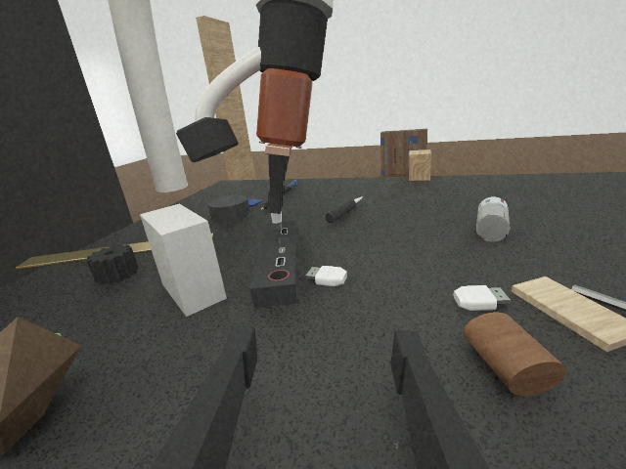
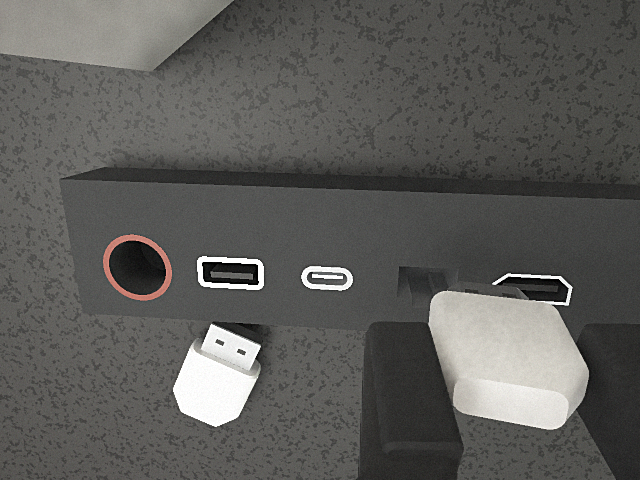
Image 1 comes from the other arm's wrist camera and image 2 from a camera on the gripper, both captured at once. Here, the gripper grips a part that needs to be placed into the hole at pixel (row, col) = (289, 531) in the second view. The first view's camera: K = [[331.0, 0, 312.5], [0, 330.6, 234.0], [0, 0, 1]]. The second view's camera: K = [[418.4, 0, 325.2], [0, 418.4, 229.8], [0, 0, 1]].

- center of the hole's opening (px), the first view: [284, 230]
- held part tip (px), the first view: [278, 226]
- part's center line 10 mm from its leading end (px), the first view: [277, 217]
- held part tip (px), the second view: [486, 294]
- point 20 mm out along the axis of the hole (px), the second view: [578, 342]
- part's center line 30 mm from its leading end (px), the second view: [508, 401]
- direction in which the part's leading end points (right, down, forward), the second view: [0.27, -0.28, 0.92]
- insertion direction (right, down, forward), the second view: [0.09, -0.30, 0.95]
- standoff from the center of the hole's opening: 10.2 mm
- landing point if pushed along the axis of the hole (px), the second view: [473, 272]
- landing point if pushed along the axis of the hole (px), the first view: [280, 236]
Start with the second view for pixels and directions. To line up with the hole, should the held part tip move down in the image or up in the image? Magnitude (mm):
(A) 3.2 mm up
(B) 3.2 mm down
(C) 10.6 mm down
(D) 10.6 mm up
B
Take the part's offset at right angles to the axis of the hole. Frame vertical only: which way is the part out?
Toward the top
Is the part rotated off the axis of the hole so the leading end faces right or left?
right
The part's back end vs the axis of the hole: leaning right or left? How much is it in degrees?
left, 10°
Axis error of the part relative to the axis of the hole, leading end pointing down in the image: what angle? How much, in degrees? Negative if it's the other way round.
1
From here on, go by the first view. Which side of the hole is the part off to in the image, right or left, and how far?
Left, 4.3 mm
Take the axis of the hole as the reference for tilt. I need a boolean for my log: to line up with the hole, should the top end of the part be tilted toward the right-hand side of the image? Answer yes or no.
yes
